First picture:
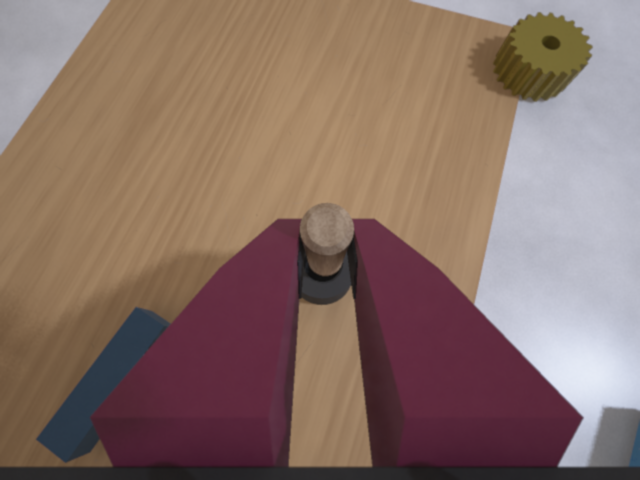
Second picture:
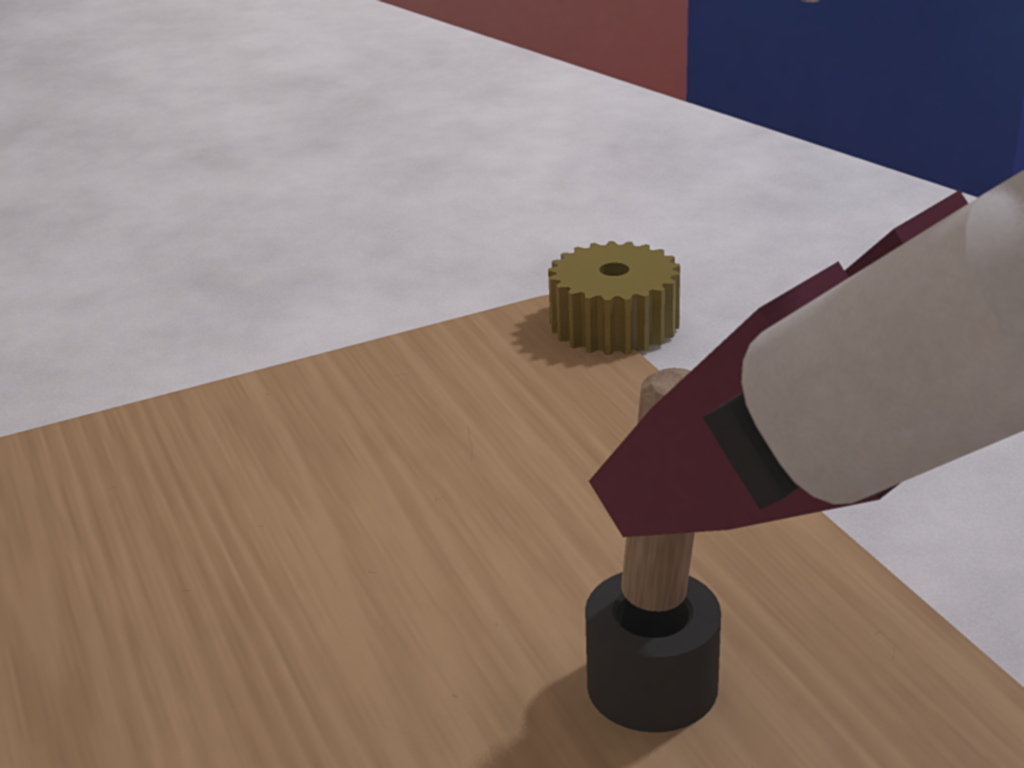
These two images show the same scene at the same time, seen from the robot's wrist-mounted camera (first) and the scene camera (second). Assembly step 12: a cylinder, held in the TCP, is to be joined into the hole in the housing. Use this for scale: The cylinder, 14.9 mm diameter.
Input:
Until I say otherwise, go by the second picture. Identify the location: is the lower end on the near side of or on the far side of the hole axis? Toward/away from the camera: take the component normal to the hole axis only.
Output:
Far side
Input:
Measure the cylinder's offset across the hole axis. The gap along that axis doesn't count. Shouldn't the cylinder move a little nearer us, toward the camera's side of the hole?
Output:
Yes
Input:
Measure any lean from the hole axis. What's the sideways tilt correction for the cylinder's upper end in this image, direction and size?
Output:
Left, 5°
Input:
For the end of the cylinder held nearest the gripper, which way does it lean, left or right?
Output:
right
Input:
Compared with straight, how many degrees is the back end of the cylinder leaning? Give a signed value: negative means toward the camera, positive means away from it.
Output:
-4°
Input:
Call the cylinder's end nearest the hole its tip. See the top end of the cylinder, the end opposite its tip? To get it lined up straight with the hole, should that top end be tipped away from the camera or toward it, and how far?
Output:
Away from the camera, 4 degrees.
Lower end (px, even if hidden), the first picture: [325, 258]
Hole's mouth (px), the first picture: [322, 263]
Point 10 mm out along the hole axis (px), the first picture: [322, 257]
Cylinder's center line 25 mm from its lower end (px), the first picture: [325, 248]
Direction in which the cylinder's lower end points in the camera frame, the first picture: [0.01, 0.20, 0.98]
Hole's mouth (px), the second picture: [652, 610]
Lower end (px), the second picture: [653, 594]
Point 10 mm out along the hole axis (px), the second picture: [652, 576]
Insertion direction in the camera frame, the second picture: [0.05, 0.86, 0.52]
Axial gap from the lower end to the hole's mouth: 4 mm
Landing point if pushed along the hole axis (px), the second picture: [653, 605]
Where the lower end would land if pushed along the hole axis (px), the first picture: [325, 260]
